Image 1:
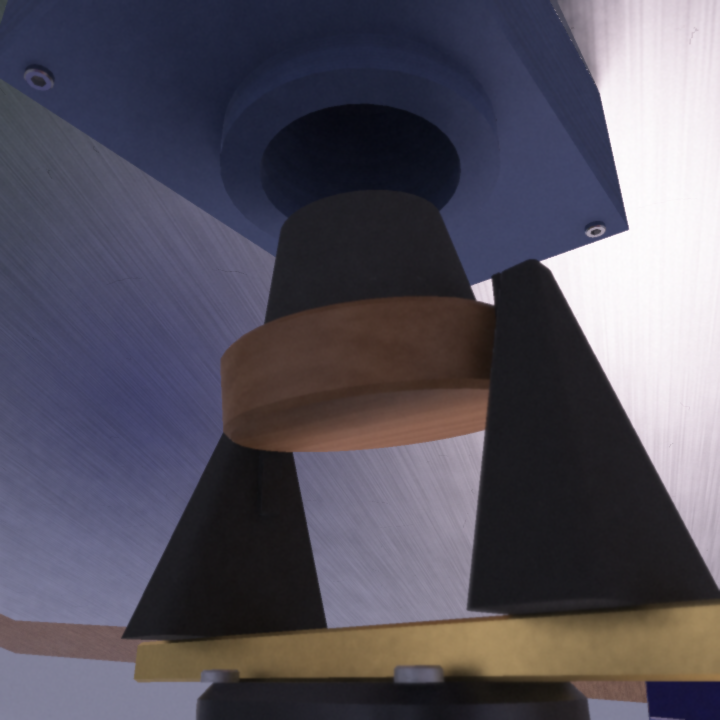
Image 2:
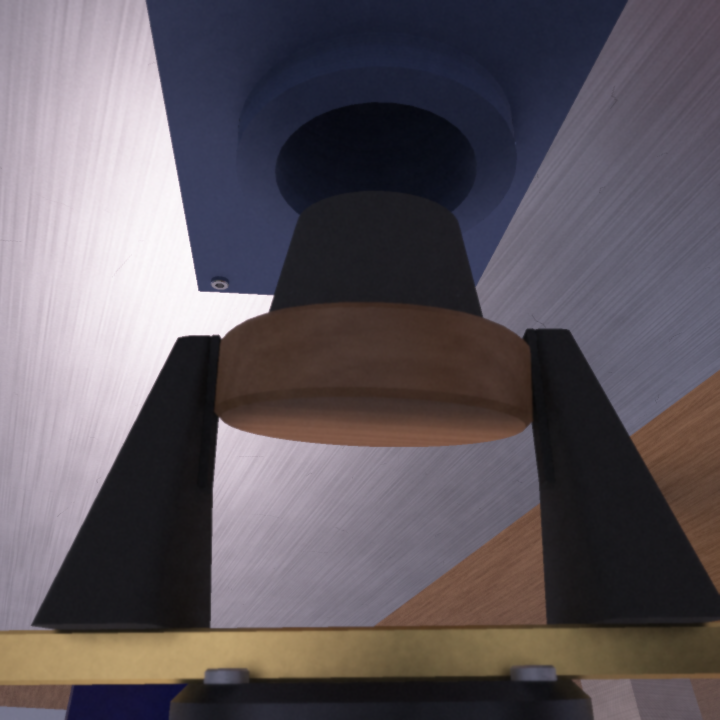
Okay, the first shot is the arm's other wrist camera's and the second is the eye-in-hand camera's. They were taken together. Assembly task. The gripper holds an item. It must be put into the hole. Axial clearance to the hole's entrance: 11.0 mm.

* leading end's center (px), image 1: (361,231)
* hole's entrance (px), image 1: (360,179)
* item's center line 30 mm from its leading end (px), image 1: (380,410)
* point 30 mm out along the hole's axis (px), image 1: (362,335)
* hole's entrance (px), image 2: (375,178)
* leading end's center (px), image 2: (377,231)
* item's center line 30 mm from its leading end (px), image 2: (372,411)
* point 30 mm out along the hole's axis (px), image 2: (379,334)
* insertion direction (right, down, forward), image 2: [-0.01, -0.90, 0.43]
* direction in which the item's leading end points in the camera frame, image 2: [0.03, -0.96, 0.26]
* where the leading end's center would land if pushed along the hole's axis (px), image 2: (376,177)
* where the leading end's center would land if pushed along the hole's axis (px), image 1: (360,178)
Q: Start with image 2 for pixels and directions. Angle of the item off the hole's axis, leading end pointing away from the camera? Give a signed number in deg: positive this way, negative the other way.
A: -10
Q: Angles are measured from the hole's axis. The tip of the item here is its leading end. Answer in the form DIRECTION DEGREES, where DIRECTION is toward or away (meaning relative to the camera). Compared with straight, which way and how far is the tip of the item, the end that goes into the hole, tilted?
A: toward 10
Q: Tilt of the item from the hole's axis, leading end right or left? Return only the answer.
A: right
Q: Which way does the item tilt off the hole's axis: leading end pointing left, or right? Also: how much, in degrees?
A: right, 3°
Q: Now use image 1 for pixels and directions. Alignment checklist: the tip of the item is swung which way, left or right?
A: left
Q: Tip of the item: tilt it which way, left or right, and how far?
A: 5° to the right
